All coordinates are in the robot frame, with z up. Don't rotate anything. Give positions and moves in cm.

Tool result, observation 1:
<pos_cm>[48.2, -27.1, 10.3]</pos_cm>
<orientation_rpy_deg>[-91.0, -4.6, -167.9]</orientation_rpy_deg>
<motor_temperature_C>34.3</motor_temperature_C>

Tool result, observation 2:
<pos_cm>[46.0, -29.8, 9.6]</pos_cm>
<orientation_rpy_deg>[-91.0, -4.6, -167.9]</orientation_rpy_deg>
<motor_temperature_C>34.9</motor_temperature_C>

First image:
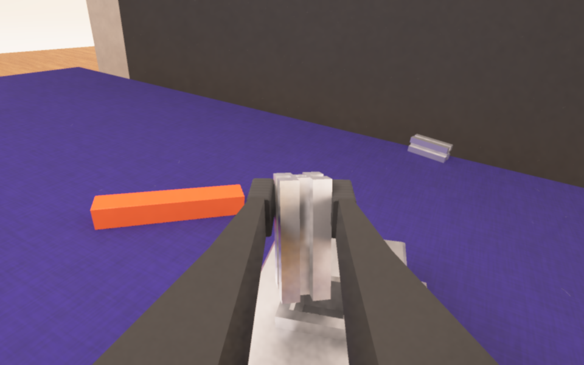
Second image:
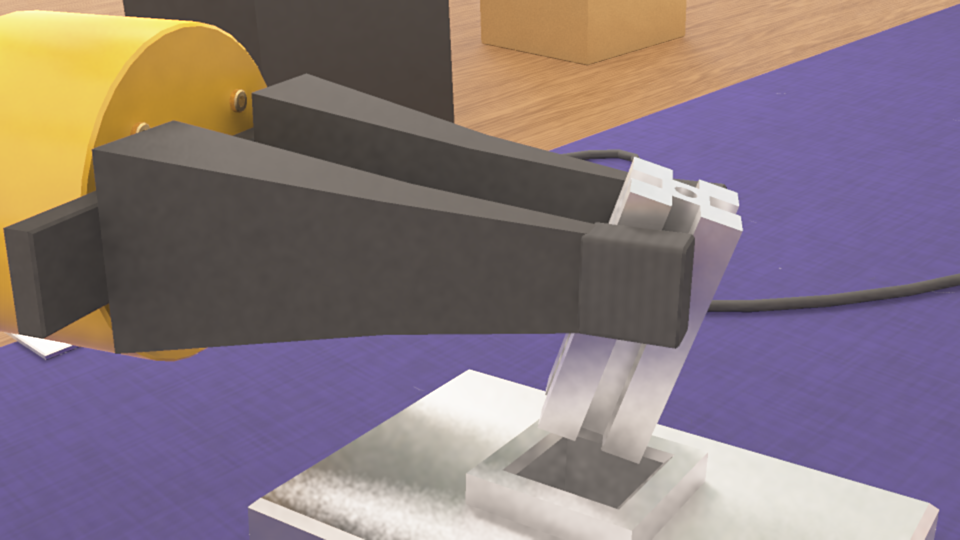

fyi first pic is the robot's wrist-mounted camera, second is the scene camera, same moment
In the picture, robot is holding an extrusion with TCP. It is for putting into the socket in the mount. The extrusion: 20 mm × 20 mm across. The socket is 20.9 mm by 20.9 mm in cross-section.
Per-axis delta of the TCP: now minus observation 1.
[-2.2, -2.7, -0.7]

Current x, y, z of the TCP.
[46.0, -29.8, 9.6]
